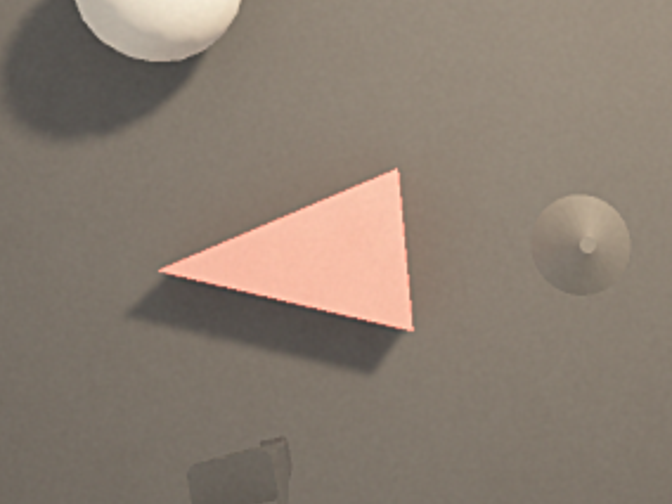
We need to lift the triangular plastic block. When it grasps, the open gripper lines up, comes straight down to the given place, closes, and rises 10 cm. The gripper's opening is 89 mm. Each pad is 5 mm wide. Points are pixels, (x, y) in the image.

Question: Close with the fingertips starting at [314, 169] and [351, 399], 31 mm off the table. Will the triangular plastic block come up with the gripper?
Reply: No
